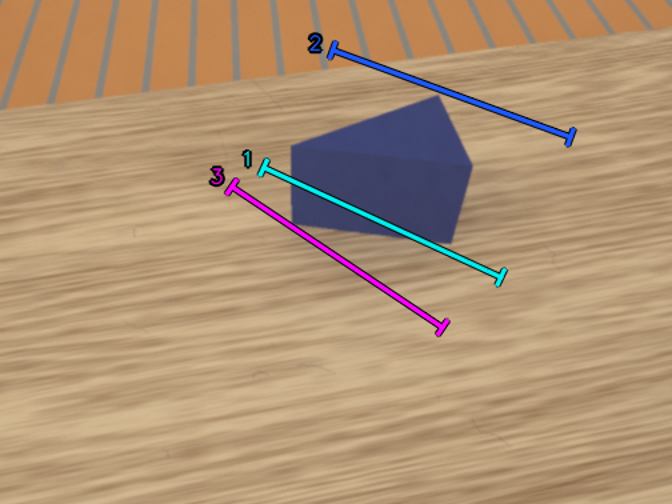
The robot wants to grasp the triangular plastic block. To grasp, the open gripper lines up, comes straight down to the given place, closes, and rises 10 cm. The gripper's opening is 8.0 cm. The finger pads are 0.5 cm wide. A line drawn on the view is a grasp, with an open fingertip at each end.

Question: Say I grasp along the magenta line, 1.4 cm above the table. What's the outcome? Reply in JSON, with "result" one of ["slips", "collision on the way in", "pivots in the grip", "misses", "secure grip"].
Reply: {"result": "misses"}
